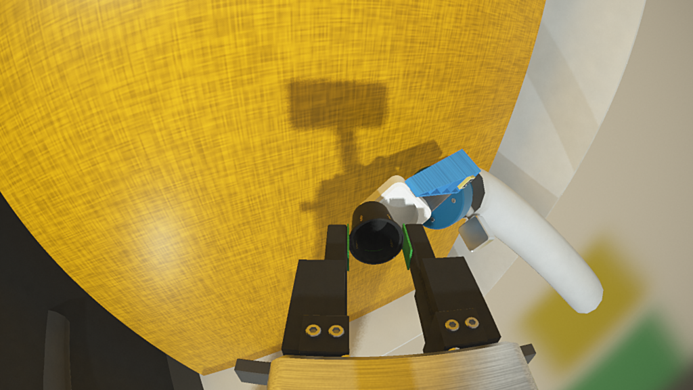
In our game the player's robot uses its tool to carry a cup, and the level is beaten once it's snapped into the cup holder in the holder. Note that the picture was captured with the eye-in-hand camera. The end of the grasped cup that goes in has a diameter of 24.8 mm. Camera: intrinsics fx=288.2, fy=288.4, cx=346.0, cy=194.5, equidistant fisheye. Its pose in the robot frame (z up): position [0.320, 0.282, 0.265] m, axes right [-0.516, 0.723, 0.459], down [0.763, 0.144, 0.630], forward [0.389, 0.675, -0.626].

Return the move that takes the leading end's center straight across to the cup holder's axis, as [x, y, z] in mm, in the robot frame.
[6.9, 27.4, 17.4]

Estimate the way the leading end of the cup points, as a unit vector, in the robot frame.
[0.04, 0.51, -0.86]

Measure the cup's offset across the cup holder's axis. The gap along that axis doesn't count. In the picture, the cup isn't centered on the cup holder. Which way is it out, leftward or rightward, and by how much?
Leftward, 17.9 mm

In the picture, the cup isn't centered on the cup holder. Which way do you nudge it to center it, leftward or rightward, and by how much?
Rightward, 17.9 mm

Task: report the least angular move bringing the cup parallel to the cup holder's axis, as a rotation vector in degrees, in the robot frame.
[2, 2, 1]

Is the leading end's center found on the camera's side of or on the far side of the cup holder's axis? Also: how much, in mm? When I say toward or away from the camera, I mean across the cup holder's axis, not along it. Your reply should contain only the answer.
Camera's side, 28.0 mm

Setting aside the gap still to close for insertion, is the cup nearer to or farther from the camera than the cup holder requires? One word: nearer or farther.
nearer

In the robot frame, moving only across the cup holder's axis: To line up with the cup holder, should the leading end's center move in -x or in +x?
+x

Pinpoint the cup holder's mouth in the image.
(395, 217)

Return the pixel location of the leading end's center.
(370, 217)

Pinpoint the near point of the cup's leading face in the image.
(366, 201)

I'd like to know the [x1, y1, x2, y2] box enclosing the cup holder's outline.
[372, 197, 418, 236]

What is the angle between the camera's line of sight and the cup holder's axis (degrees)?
33°

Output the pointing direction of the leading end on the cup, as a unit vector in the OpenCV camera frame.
[-0.04, -0.44, 0.90]

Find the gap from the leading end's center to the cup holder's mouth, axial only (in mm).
36.9 mm

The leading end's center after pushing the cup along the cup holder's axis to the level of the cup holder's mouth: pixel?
(367, 192)

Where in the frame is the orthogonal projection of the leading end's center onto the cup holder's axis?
(403, 244)
